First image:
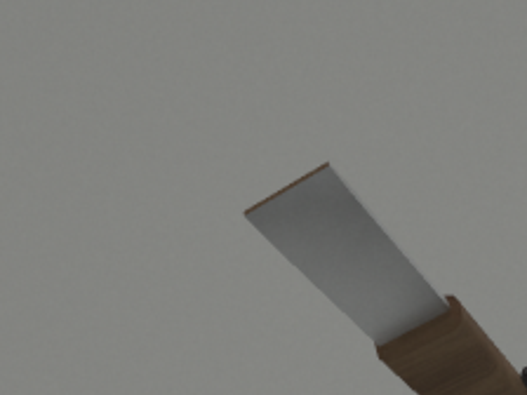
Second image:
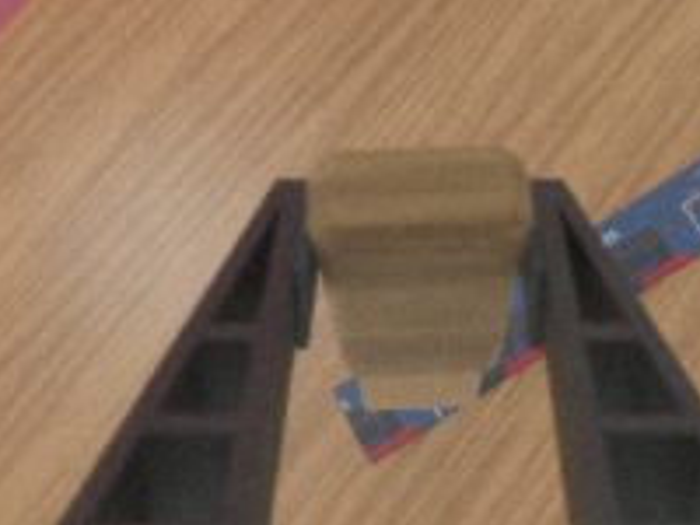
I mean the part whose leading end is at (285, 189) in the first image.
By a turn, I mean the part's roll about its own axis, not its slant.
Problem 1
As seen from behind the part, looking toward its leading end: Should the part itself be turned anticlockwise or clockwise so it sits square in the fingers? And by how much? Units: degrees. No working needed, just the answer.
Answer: clockwise, 2°

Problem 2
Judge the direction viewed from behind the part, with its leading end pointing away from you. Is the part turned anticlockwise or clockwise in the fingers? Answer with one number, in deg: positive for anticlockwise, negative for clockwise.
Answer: 2

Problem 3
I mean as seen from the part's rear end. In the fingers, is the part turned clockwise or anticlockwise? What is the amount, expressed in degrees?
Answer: anticlockwise, 2°
